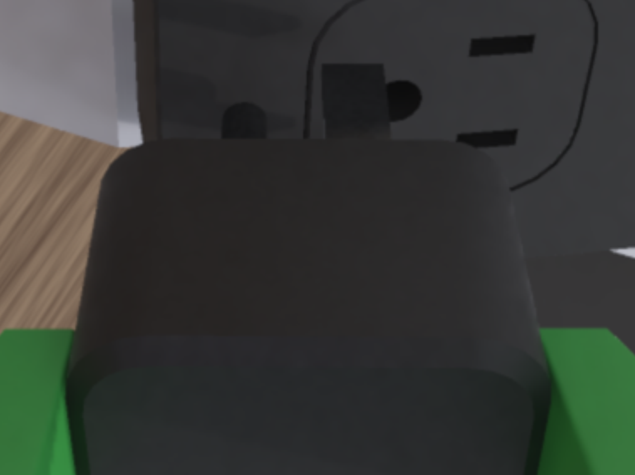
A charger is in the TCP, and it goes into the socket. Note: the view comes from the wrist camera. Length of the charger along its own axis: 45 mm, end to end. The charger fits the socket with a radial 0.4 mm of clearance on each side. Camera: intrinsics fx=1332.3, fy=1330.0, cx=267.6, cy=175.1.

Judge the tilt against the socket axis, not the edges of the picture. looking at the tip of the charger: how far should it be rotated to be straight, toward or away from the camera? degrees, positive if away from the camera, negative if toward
-4°
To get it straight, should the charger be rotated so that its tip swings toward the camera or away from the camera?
Toward the camera
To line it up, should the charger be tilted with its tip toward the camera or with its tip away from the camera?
Tilt it 4° with its tip toward the camera.
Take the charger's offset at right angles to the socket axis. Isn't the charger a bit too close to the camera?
Yes
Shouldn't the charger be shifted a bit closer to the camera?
No
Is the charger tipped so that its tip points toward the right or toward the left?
Its tip points toward the right.
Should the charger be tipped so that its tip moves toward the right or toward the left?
Its tip should move toward the left.
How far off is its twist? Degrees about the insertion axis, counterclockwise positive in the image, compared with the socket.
+2
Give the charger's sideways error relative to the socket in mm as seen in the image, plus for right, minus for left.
-16 mm
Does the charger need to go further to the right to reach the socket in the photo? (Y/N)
Y
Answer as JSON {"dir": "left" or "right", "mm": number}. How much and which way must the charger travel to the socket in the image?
{"dir": "right", "mm": 16}
